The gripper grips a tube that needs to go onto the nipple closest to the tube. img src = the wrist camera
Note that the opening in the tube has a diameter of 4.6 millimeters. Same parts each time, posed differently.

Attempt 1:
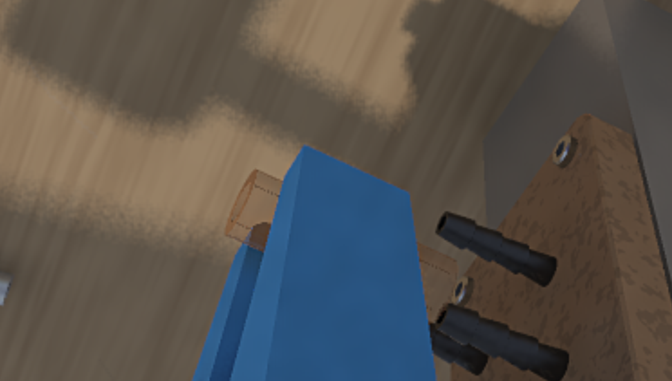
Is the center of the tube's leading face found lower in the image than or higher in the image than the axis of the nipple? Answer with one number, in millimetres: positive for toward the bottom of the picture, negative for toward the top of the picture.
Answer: -2.5

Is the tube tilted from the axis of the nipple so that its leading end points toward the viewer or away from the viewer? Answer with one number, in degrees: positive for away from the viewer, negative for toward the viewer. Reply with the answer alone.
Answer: 0.0
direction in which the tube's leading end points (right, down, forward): [0.87, 0.45, 0.22]

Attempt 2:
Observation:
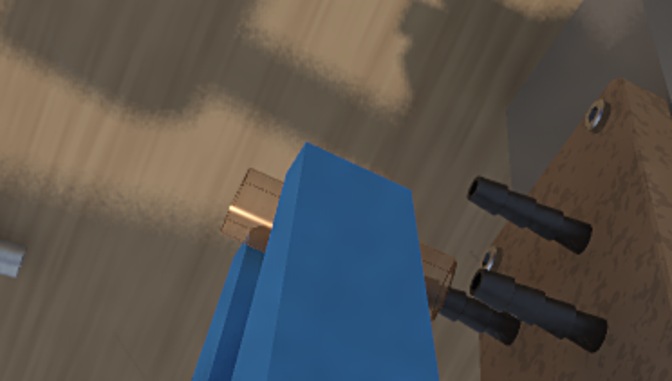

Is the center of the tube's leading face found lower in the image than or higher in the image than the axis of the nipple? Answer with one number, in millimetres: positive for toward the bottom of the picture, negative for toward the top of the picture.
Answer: 2.5

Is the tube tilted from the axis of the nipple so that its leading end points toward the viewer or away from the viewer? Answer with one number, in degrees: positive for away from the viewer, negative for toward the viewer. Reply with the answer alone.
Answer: -11.2
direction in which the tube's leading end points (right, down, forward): [0.91, 0.41, 0.03]

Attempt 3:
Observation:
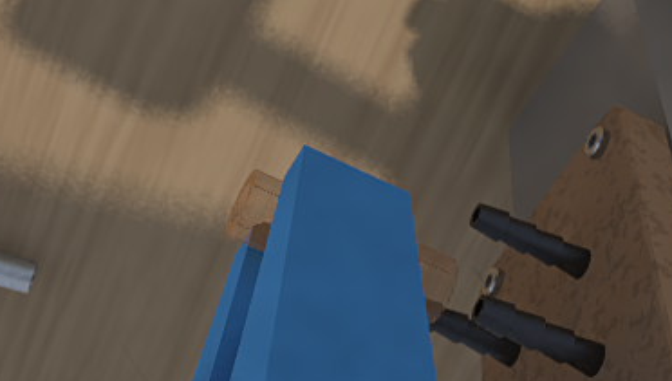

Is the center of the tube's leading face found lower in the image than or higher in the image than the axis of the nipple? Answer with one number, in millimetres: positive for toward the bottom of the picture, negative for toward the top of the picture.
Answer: 0.0

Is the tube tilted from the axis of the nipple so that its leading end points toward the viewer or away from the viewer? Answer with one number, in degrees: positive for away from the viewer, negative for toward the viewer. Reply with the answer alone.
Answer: 0.0
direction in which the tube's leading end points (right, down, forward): [0.87, 0.45, 0.22]
